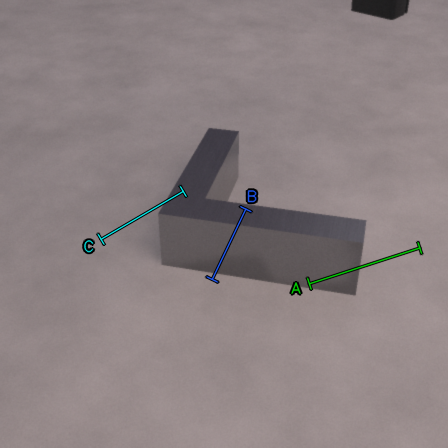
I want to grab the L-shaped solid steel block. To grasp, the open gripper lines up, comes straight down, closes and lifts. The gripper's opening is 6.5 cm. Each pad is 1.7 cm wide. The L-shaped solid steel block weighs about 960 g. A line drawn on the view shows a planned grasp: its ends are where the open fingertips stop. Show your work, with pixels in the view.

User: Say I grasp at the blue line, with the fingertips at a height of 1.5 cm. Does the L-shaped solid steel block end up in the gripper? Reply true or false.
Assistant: Open fingertips: [212, 279] and [245, 209]
Way in: clear.
The fingers overlap it by 1.9 cm from their tips.
Width at the pads: 1.9 cm
Once gripped, the pads press on it head-on.
Weight: about 960 g
Center of mass: [235, 215], 2.2 cm horizontally from the middle of where it's gripped
The pads can hold that.
Answer: true
